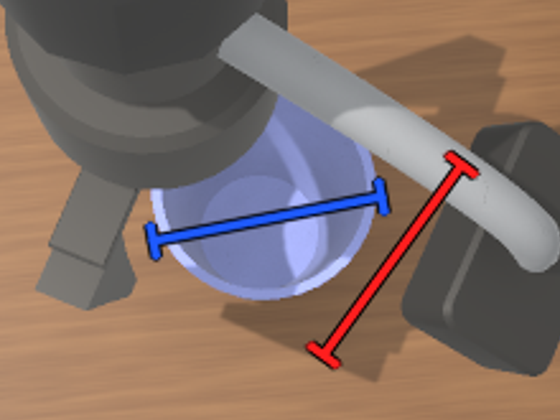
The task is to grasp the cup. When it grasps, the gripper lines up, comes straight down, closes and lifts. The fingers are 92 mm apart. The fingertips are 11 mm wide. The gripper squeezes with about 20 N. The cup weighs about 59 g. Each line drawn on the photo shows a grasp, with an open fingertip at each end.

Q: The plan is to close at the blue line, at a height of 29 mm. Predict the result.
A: It's held firmly, and lifts cleanly.
